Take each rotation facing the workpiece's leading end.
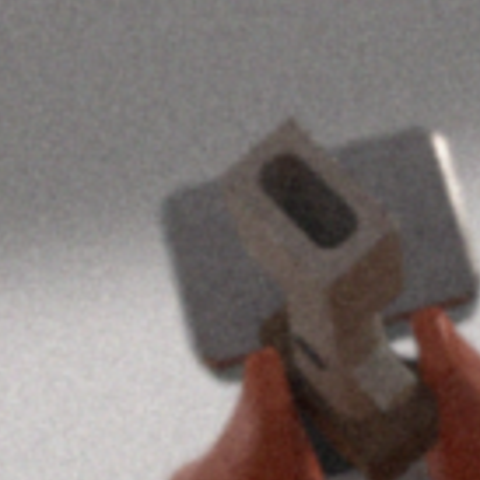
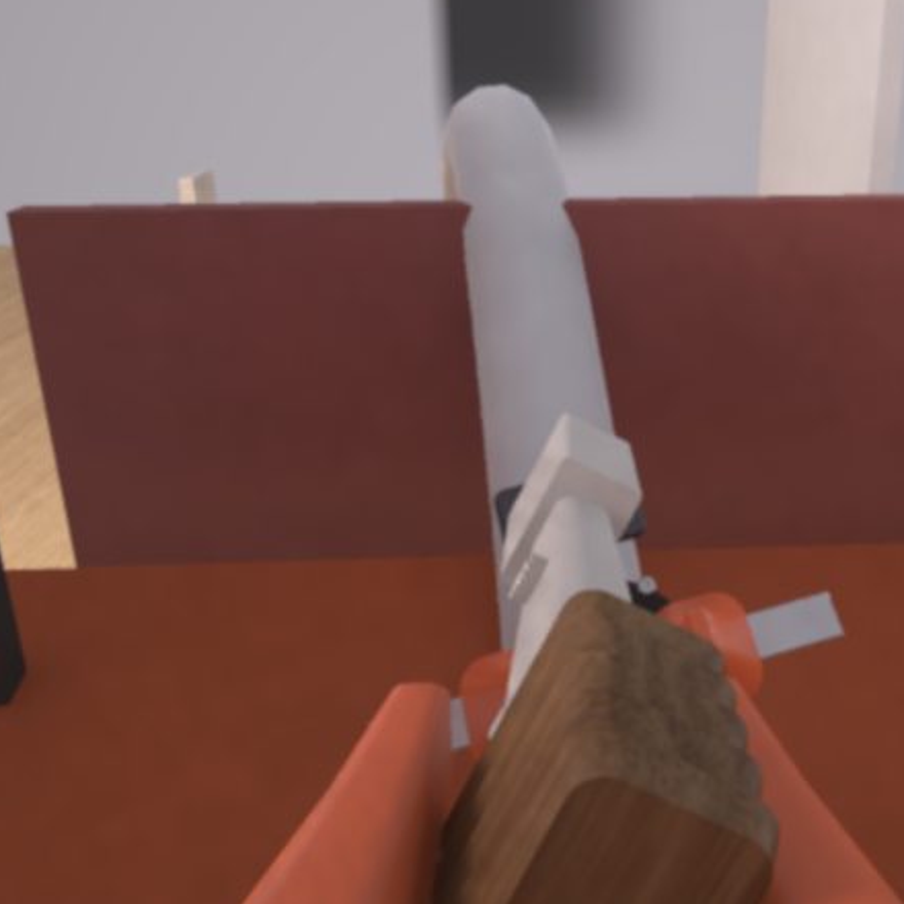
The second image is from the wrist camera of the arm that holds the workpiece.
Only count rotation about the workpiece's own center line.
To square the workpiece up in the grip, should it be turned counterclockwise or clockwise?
Clockwise
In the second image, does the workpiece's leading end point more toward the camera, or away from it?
Away
